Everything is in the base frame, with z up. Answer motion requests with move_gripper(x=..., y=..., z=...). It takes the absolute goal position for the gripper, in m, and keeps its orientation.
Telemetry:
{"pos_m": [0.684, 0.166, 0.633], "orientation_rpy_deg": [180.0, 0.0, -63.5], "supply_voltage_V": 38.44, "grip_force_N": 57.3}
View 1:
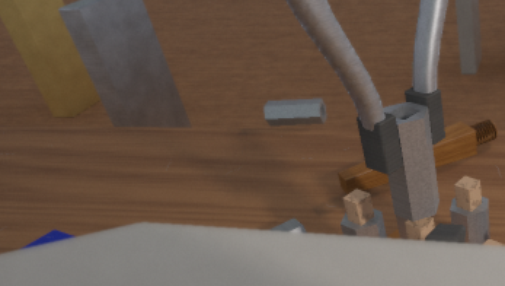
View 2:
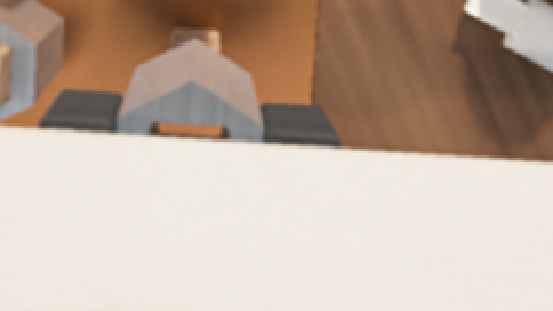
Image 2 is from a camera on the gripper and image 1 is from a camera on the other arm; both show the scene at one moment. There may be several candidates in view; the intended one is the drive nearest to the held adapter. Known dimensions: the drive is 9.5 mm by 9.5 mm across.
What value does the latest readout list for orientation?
[180.0, 0.0, -63.5]
